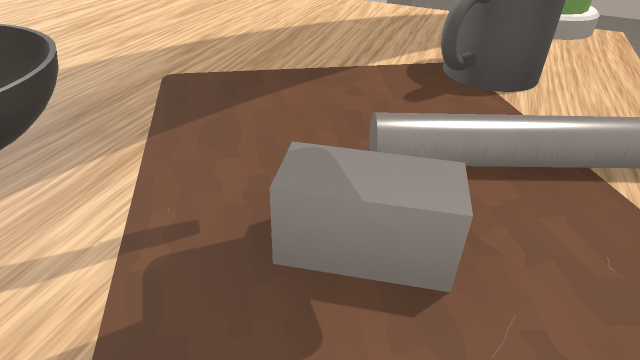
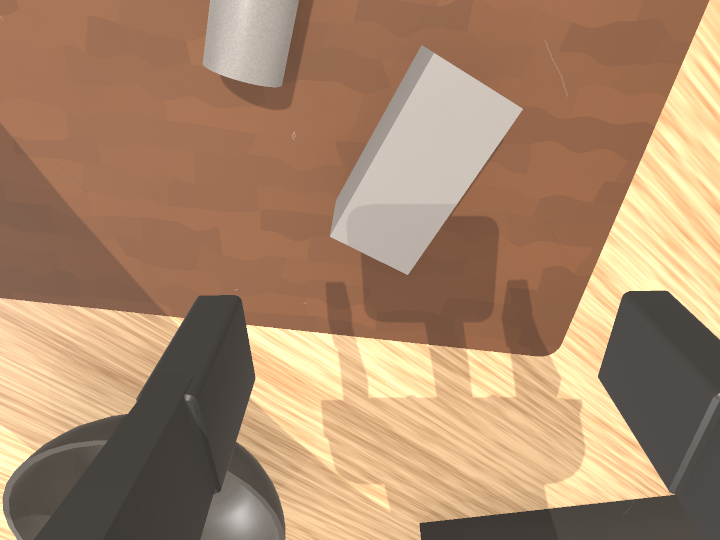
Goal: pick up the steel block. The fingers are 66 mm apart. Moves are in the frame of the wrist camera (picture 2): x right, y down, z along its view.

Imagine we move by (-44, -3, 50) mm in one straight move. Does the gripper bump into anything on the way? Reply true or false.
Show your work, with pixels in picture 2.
Path of the gripper's tip: (427, 338) to (251, 301)
Height above the table: 115 mm to 70 mm
Nothing is in the way.
Answer: false
